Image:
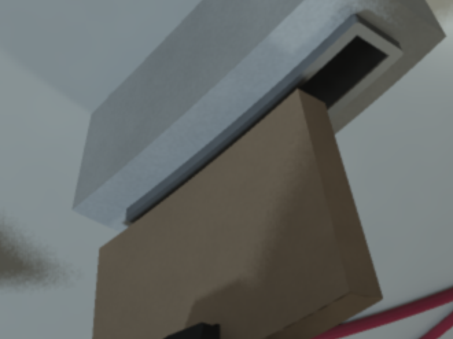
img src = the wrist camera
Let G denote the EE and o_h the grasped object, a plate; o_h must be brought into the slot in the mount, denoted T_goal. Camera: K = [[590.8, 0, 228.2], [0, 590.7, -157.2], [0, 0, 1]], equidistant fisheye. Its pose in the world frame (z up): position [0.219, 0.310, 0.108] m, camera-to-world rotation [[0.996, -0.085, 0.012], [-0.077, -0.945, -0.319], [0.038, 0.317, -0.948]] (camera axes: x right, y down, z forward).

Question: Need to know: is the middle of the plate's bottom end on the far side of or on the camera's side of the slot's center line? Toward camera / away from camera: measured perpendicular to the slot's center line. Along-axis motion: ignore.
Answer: Far side

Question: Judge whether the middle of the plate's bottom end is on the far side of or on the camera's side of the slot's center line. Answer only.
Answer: Far side

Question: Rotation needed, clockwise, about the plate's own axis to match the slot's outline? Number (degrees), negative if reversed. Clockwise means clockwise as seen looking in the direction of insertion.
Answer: 0

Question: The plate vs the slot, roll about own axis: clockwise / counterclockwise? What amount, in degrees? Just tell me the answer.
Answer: 0°

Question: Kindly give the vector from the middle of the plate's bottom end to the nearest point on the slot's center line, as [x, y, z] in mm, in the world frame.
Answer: [10.2, 6.3, 0.0]

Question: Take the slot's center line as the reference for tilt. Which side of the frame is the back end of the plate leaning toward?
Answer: Right

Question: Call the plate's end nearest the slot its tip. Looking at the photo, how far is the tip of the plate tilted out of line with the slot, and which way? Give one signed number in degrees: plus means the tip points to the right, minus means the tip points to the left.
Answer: -2°

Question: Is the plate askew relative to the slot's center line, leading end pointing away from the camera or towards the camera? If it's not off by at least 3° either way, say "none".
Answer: none

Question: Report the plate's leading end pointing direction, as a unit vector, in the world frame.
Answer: [-0.04, 0.02, -1.00]

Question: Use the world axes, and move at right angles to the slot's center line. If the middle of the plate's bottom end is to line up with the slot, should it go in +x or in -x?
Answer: +x
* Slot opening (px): (250, 152)
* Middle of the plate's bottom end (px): (198, 189)
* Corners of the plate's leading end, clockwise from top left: (99, 247), (297, 87), (324, 102), (124, 257)
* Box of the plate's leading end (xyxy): [99, 87, 324, 257]
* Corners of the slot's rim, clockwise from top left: (138, 218), (356, 36), (387, 55), (168, 231)
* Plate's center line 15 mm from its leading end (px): (201, 254)
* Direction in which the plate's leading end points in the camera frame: [-0.08, -0.33, 0.94]
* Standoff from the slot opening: 3.0 mm
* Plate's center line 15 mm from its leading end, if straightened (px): (198, 254)
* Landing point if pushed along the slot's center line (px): (198, 177)
